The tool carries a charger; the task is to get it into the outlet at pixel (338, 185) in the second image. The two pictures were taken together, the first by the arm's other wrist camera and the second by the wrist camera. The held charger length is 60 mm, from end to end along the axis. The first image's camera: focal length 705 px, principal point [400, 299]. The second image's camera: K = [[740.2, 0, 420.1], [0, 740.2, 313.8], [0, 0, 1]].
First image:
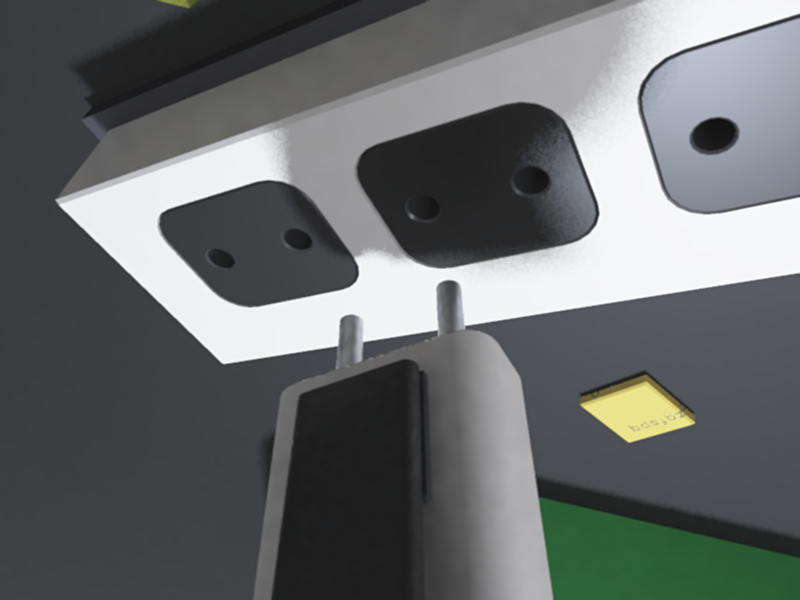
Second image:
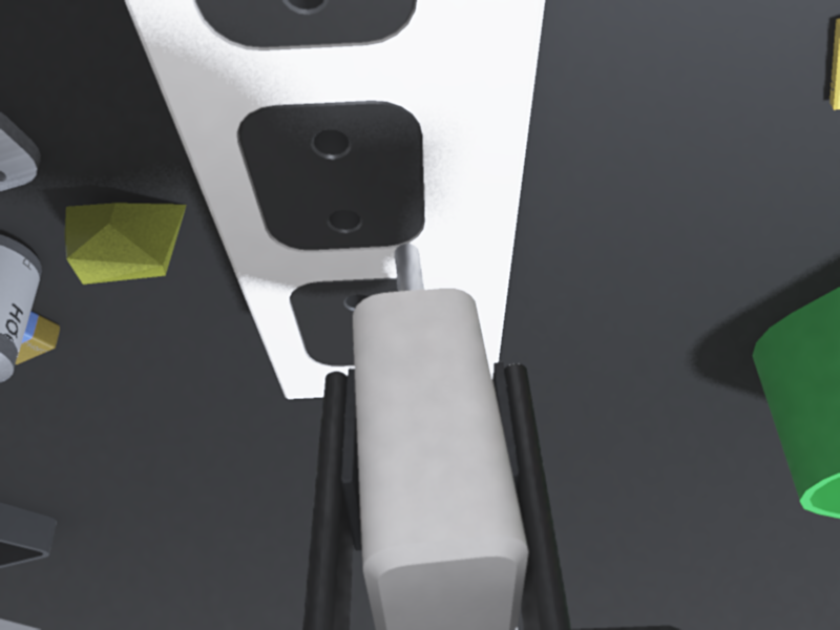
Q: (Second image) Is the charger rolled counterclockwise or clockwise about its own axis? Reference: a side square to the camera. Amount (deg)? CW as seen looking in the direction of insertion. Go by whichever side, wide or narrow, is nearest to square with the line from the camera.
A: clockwise, 2°

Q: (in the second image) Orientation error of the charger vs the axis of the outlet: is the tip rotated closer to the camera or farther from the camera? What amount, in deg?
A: farther, 12°

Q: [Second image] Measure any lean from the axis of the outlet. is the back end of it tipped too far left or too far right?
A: right

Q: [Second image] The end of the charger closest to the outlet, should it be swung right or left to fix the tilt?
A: It should be swung right.

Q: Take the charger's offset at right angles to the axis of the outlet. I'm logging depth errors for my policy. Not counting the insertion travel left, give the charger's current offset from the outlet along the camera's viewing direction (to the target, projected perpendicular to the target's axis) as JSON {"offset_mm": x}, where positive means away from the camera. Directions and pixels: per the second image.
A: {"offset_mm": 16.8}

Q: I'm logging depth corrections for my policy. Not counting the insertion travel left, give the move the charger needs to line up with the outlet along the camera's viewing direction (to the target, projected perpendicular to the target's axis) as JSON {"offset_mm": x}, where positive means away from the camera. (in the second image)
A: {"offset_mm": -16.8}
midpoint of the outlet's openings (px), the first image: [475, 196]
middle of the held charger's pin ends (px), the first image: [398, 303]
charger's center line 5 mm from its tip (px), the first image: [398, 325]
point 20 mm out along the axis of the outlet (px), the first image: [456, 286]
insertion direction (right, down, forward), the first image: [0.20, -0.75, 0.63]
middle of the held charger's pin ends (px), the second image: [409, 290]
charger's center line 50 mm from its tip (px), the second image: [440, 547]
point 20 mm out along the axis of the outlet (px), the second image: [336, 282]
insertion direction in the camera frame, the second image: [-0.04, -0.84, 0.54]
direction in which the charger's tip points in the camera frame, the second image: [-0.09, -0.71, 0.70]
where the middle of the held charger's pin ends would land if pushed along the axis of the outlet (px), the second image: [407, 246]
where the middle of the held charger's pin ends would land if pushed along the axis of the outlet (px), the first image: [410, 261]

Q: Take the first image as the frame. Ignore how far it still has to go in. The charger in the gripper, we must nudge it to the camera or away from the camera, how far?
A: To the camera, 19.0 mm.
